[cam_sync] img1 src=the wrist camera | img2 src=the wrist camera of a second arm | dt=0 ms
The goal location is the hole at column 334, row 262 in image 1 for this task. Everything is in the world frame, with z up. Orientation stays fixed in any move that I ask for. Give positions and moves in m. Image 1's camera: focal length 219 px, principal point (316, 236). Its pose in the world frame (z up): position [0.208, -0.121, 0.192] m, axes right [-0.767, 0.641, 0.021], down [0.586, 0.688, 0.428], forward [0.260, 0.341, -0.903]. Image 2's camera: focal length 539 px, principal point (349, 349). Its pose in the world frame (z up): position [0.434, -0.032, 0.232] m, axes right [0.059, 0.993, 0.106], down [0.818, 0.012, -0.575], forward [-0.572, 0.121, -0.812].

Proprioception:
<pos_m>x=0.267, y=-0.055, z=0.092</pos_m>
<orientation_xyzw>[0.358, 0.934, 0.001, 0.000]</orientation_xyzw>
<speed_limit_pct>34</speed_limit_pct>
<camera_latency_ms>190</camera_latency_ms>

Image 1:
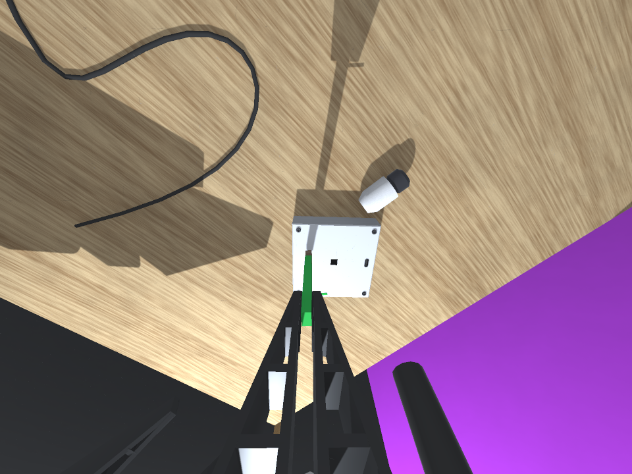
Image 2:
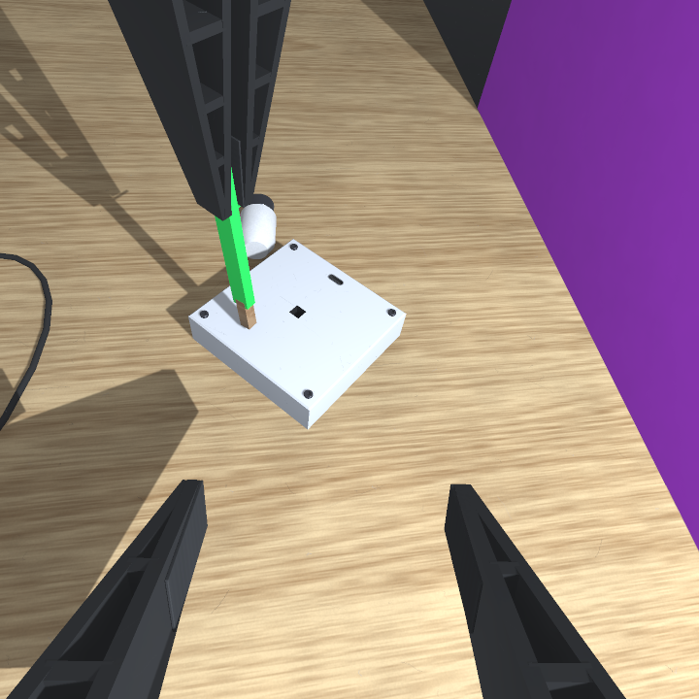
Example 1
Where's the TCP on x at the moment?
0.267 m
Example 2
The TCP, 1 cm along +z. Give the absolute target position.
x=0.267, y=-0.055, z=0.102
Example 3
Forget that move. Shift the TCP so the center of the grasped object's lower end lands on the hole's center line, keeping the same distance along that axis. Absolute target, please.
x=0.257, y=-0.031, z=0.092
